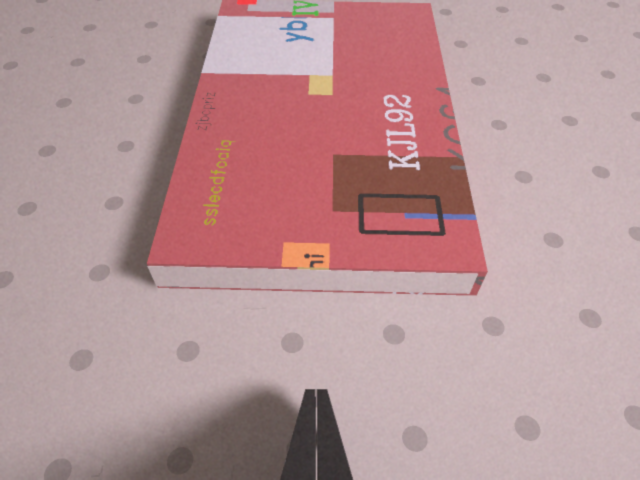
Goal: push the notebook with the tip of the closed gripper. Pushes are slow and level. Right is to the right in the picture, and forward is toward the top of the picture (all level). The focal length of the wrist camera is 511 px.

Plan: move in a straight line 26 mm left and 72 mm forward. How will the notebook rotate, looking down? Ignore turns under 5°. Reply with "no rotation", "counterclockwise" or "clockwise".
clockwise
